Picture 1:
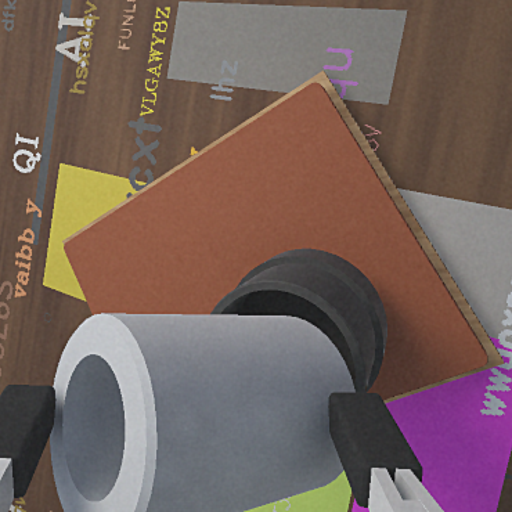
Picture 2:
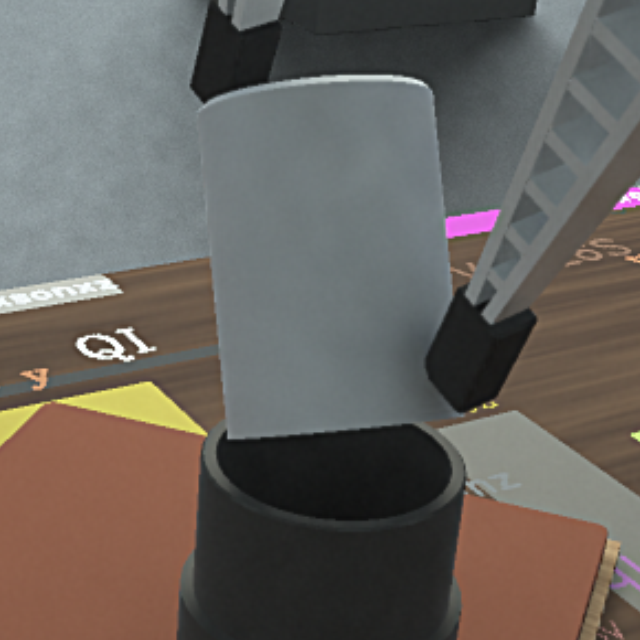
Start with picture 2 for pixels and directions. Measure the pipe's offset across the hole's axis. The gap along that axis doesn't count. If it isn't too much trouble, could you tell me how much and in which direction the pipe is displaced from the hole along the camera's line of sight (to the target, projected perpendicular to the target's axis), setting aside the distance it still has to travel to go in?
6 mm toward the camera
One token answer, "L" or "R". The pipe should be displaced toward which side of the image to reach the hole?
L
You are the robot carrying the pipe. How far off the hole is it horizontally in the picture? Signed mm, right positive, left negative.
+1 mm
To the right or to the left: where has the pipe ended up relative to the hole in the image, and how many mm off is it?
To the right, 1 mm
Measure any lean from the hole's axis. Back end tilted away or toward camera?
away
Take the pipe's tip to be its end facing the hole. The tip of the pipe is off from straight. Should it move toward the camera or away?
away
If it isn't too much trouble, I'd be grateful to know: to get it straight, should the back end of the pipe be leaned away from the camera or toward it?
Toward
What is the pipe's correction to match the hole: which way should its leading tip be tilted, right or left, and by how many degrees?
Left, 11 degrees
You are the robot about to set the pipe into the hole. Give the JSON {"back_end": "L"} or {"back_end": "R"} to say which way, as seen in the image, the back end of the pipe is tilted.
{"back_end": "L"}
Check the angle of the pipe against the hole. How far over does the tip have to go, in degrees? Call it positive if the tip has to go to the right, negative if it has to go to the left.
-11°
